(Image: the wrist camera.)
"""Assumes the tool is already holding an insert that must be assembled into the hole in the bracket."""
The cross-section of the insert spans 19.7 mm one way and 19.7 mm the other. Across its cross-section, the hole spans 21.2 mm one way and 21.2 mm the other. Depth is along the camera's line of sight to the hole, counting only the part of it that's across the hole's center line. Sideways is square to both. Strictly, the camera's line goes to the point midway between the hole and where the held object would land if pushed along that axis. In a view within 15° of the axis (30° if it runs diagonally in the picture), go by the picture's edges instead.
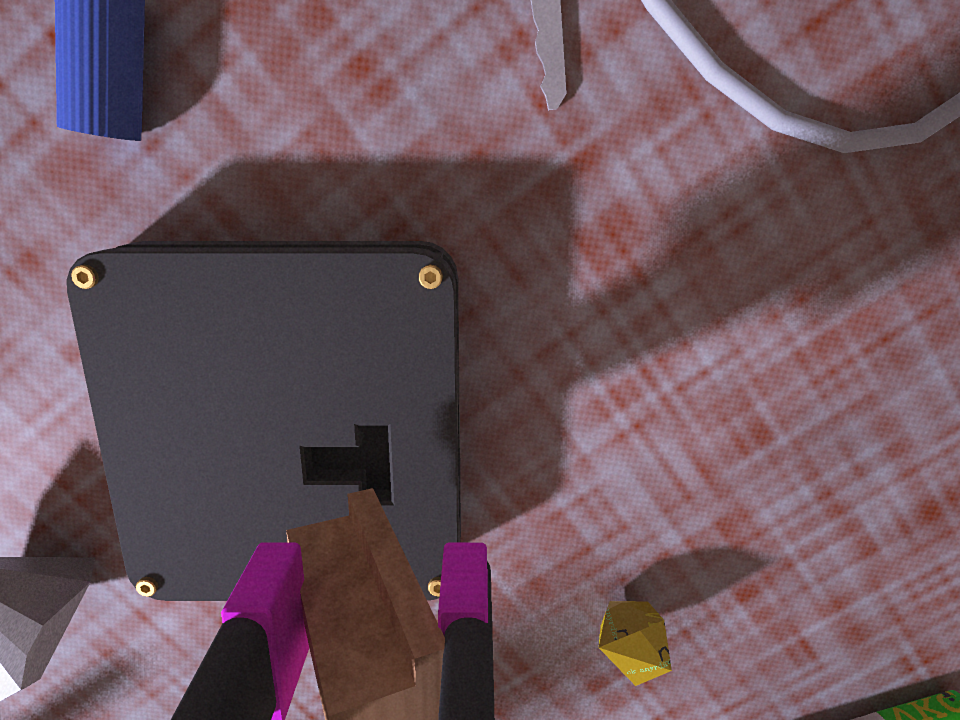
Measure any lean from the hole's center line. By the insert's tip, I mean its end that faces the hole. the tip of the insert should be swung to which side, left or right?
right
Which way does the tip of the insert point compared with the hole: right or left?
Left
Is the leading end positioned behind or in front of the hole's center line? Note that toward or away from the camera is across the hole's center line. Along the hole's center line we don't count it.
Behind
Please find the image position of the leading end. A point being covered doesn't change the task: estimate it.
(332, 534)
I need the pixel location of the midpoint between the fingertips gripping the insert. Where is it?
(375, 594)
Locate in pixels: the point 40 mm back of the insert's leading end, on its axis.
(378, 669)
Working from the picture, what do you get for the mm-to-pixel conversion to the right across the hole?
4.0
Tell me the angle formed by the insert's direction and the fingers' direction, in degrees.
24°
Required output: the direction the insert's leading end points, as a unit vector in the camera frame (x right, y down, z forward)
[-0.40, -0.35, 0.85]
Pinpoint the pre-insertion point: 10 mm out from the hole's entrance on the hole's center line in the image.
(338, 485)
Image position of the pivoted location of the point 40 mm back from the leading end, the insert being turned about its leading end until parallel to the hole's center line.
(278, 673)
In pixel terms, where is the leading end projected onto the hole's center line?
(331, 501)
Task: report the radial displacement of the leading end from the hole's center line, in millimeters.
8.6 mm
